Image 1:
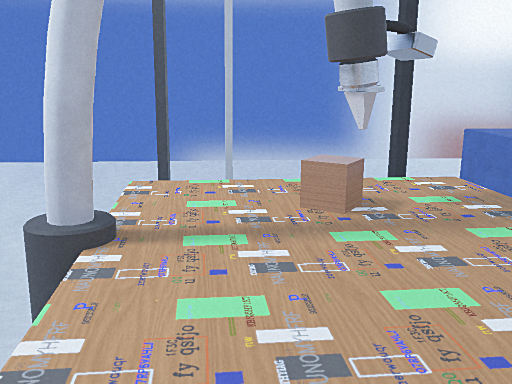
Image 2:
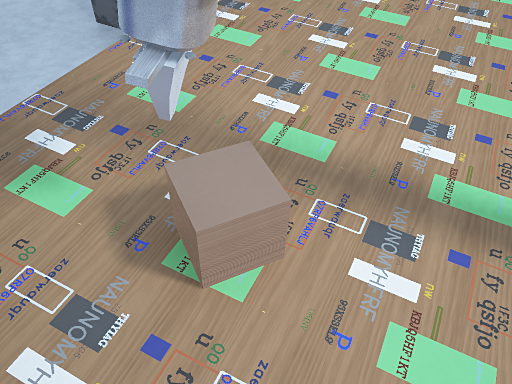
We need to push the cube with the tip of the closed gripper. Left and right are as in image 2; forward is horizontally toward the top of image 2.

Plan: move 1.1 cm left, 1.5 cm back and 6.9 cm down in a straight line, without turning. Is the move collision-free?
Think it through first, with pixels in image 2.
Path of the gripper's tip: [166, 116] to [160, 210]
Height above the table: 10.1 cm to 3.2 cm
After 4.0 cm, a finger hits the cube at [168, 170].
Answer: No
